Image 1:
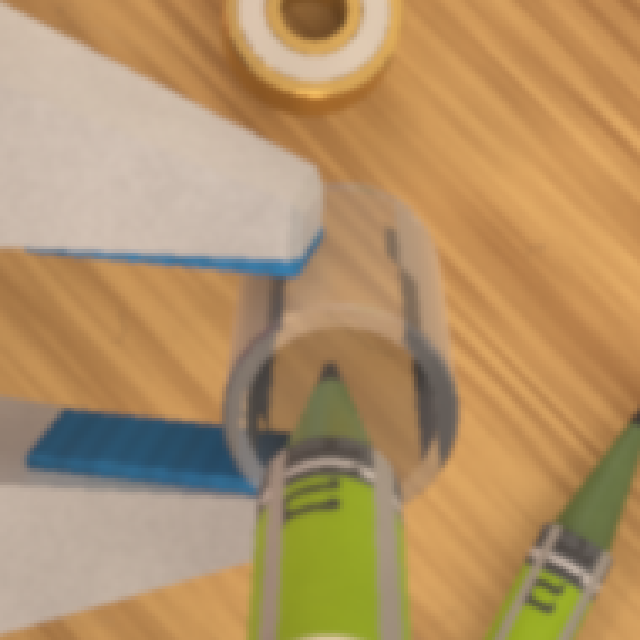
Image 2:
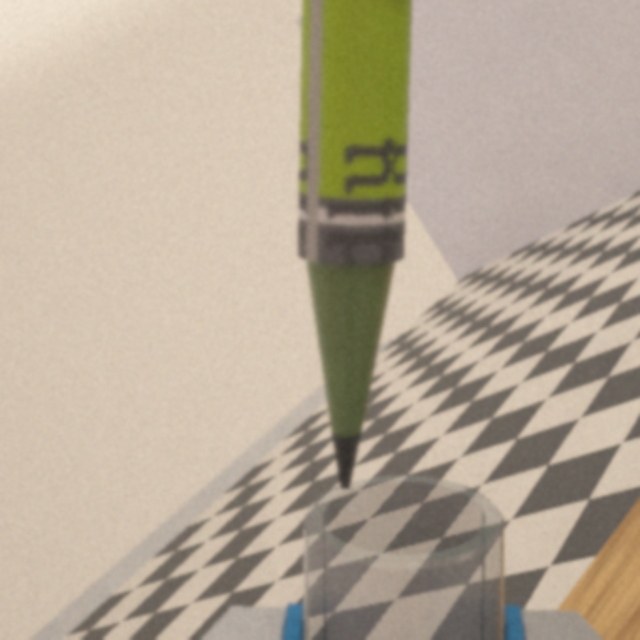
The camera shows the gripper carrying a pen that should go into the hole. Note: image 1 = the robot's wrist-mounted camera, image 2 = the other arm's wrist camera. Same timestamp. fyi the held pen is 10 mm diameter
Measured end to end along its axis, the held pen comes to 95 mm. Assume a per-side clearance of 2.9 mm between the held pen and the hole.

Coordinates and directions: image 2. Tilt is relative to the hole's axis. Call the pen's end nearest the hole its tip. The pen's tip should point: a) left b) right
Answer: b

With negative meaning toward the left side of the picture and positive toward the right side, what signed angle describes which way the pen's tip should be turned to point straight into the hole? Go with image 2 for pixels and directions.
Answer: +2°

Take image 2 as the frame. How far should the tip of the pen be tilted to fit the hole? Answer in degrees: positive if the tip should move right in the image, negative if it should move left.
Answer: +2°

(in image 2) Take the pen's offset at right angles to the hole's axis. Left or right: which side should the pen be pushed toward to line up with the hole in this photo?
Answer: right

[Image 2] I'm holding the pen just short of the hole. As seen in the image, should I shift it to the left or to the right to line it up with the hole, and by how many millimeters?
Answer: To the right, 5.7 mm

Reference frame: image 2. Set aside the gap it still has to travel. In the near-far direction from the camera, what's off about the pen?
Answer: It's too near the camera.
